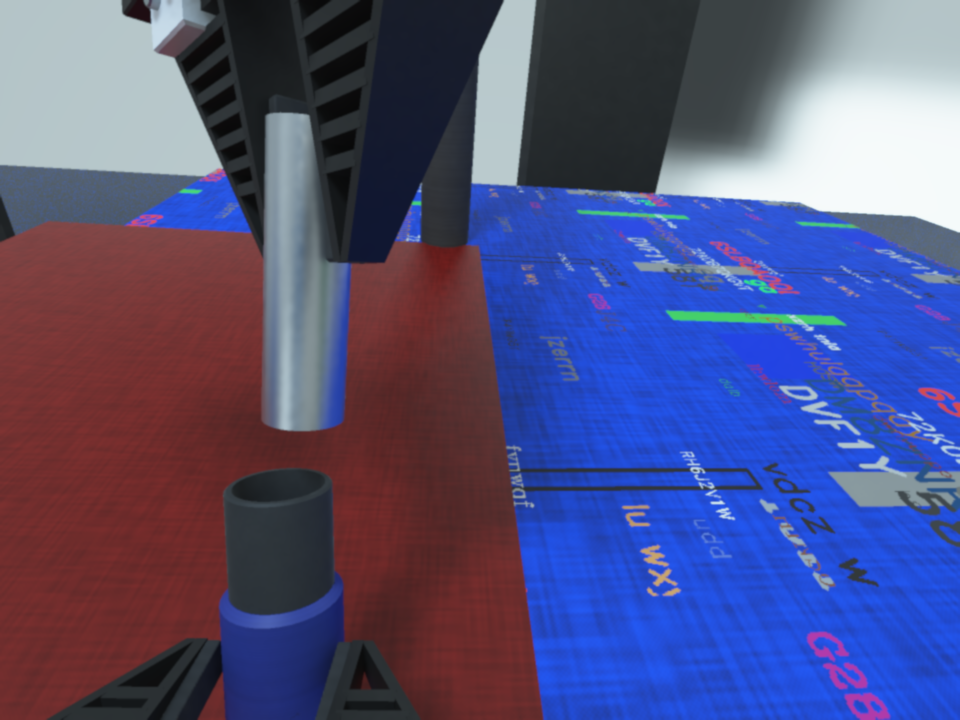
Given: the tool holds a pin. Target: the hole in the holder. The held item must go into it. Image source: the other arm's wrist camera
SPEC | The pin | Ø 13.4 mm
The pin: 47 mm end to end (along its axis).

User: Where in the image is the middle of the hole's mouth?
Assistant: [279, 484]
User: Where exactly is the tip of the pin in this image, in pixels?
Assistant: [303, 417]
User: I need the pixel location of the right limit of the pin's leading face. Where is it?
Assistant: [344, 416]
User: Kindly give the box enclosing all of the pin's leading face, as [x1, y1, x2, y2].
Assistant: [261, 406, 344, 430]
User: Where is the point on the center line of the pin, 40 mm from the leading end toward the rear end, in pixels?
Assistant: [311, 172]
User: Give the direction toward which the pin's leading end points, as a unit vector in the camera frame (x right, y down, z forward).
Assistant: [-0.09, 0.98, 0.20]
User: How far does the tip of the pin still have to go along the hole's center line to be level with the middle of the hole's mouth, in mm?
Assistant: 12.0 mm
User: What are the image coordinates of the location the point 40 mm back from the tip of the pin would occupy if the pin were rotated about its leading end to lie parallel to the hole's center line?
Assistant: [296, 173]
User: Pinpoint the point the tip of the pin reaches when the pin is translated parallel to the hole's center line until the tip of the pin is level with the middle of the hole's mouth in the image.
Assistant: [305, 485]
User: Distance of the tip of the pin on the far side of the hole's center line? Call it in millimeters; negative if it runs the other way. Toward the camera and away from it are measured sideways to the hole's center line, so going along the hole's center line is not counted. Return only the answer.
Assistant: -1.8
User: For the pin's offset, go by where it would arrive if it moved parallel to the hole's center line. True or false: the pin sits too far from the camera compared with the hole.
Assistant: False
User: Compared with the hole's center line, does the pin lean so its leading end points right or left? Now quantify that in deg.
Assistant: Left, 3.0°
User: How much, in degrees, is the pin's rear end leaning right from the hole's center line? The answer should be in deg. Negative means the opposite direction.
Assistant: +3.0
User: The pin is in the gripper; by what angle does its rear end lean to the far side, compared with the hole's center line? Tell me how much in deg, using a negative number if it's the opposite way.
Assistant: -4.8
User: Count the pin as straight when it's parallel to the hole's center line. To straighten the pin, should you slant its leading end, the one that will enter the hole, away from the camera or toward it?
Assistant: toward
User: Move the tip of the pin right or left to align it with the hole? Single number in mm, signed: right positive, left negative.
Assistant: -4.3
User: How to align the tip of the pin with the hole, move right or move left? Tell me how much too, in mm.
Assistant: Left, 4.3 mm
